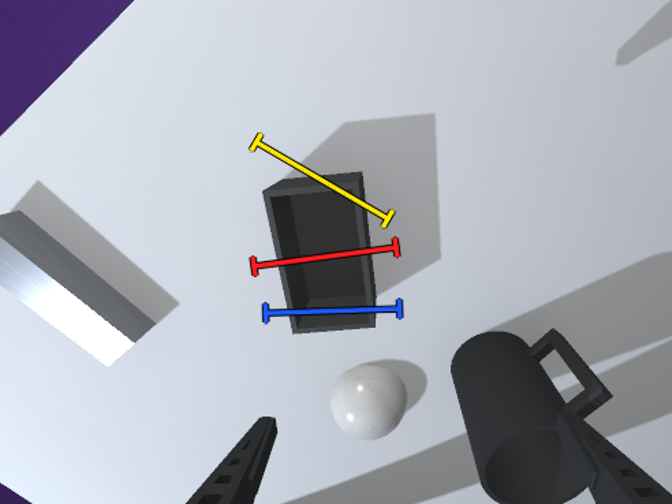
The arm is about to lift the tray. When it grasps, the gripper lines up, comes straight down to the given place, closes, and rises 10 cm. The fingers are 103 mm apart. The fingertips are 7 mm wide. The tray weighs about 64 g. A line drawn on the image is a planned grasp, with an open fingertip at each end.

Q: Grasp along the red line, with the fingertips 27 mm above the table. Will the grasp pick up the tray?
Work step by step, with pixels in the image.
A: Open fingertips: (254, 266) and (396, 247)
Way in: clear.
The fingers overlap it by 19 mm from their tips.
Width at the pads: 59 mm
Once gripped, the pads press on it head-on.
Weight: about 64 g
Center of mass: (328, 249), 2 mm horizontally from the middle of where it's gripped
The pads can hold that.
Answer: Yes.
